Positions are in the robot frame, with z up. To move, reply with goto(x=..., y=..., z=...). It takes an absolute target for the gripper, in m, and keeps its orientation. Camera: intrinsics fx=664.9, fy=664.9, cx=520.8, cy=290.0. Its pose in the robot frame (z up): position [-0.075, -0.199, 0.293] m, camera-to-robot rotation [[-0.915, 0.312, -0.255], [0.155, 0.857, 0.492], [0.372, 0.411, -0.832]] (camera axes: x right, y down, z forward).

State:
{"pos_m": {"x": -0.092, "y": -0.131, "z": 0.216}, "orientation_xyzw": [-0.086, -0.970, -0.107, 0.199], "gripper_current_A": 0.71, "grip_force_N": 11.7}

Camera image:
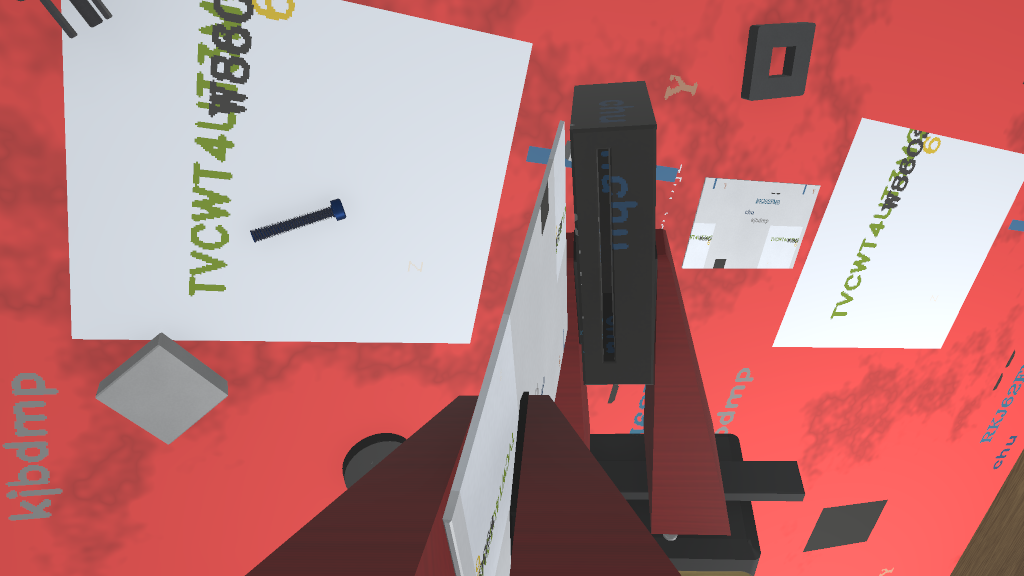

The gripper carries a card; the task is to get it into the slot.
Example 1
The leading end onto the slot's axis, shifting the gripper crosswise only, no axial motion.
goto(x=-0.099, y=-0.119, z=0.220)
